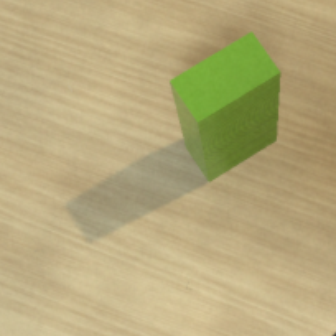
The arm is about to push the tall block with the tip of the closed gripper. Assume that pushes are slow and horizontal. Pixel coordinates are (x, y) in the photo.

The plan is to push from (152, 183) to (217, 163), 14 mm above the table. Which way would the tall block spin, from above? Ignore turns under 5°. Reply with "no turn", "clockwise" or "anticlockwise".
anticlockwise
